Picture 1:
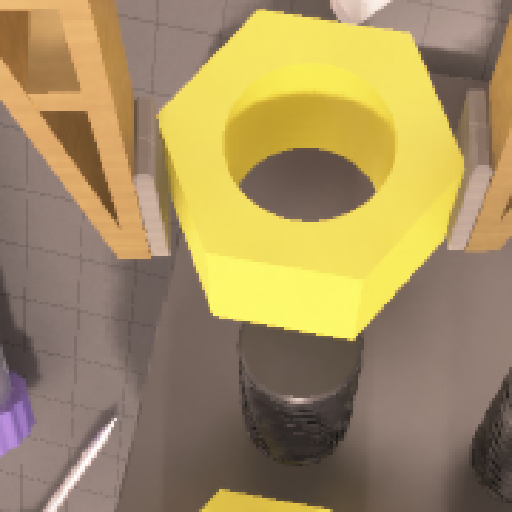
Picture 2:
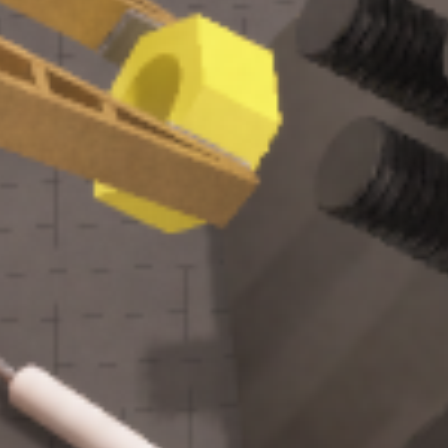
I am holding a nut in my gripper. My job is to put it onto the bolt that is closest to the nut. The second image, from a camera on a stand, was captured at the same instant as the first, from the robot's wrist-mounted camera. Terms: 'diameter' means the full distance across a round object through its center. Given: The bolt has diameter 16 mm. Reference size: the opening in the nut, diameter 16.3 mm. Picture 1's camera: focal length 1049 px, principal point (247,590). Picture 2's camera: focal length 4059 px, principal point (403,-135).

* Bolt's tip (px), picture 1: (301,341)
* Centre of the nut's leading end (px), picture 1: (305,217)
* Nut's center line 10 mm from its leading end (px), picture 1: (308,163)
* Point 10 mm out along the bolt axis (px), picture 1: (303,305)
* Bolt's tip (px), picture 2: (345,162)
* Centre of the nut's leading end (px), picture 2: (222,144)
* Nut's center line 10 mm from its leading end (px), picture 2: (166,116)
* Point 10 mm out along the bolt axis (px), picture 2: (291,134)
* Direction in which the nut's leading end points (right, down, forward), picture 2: [0.77, 0.44, 0.46]
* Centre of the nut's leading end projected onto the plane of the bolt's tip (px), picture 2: (319,194)
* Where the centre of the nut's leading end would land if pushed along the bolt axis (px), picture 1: (301,293)

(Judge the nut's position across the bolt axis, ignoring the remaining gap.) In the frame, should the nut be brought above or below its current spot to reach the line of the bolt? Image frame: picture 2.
Above

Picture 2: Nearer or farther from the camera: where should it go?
nearer
